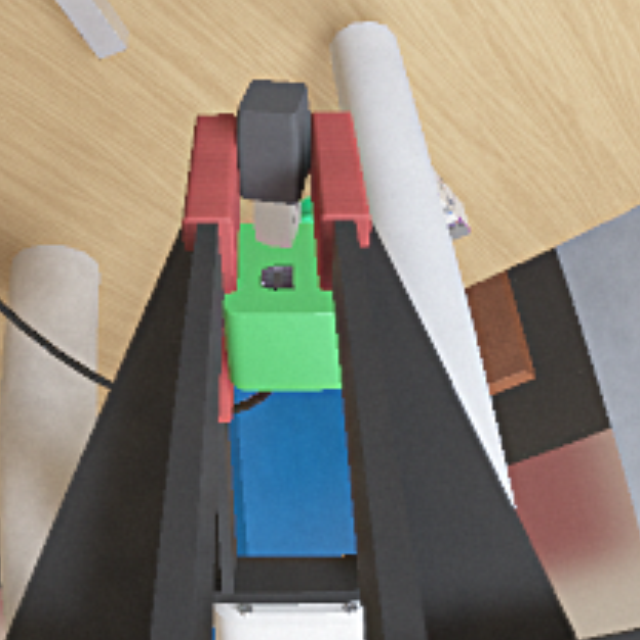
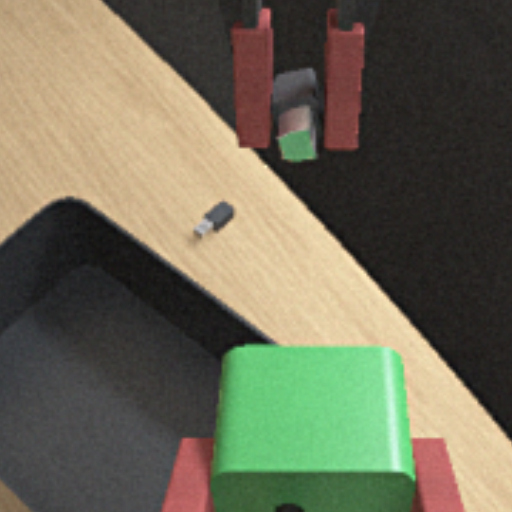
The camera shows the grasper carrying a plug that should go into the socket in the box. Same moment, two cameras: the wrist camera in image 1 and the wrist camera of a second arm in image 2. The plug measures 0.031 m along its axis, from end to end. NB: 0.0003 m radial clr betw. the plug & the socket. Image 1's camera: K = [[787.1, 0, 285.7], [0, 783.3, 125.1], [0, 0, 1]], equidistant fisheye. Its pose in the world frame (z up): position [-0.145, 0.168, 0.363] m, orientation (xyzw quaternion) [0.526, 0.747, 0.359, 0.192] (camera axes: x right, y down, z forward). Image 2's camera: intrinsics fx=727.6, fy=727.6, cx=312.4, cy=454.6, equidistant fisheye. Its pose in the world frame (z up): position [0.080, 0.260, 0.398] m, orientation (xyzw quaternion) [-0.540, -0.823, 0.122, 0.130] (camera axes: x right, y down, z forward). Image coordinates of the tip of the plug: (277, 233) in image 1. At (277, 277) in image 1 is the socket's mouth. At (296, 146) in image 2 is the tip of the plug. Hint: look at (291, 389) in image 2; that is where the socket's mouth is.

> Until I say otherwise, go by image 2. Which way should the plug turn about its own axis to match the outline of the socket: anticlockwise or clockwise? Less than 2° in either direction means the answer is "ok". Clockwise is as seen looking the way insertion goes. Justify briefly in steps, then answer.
Across its tip, its midline runs from (280, 149) to (312, 143)
Matched to the socket, that would run from (280, 146) to (313, 146)
So it's rolled about 12° clockwise
So: anticlockwise

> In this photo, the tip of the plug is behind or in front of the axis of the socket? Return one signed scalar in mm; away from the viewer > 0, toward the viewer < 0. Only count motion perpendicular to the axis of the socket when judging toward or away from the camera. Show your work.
Image 2: tip at (296, 146), socket at (291, 389)
Image 1: tip at (277, 233), socket at (277, 277)
Let g be the gap along the axis, d the offset away from image 2's camera, and s the offset to the right in image 2
s ≈ -0.5 mm
In image 2 it looks 54.7 mm out along the axis: 0.75 g - 0.66 d = 54.7
In image 1 it looks 8.5 mm out along the axis: 0.73 g + 0.68 d + 0.01 s = 8.5
Solving: g = 43.2 mm, d = -33.8 mm
So: -33.8
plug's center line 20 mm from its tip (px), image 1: (274, 147)
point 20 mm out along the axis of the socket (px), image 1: (275, 218)
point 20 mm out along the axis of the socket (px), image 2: (293, 324)
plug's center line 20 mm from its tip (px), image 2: (297, 107)
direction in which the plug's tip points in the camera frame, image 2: [0.00, 0.81, -0.59]
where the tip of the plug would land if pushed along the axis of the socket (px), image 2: (292, 266)
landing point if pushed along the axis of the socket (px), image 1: (280, 376)

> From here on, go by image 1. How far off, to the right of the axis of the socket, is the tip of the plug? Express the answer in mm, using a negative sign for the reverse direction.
0.1
